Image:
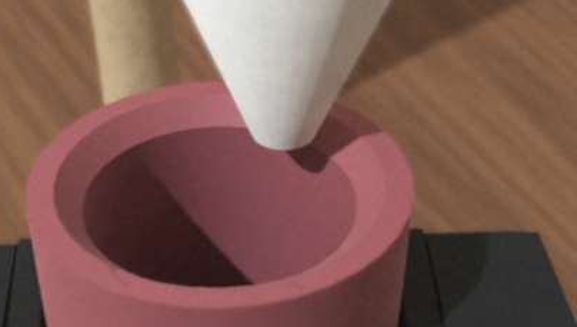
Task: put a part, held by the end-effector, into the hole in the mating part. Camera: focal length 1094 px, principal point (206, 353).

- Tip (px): (283, 132)
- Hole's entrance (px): (218, 180)
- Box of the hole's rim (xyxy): [79, 106, 359, 268]
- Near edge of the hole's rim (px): (215, 269)
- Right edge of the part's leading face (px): (314, 132)
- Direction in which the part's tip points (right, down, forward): [0.03, 0.72, 0.69]

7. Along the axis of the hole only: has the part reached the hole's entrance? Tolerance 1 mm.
Yes
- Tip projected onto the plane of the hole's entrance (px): (283, 134)
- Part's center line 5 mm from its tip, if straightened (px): (285, 54)

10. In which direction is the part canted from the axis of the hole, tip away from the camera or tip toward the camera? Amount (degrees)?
0.0°

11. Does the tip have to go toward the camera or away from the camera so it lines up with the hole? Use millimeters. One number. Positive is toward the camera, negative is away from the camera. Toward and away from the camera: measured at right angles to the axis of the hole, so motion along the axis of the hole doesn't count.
4.6

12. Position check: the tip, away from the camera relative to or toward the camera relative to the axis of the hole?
Away
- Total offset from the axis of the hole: 5.9 mm
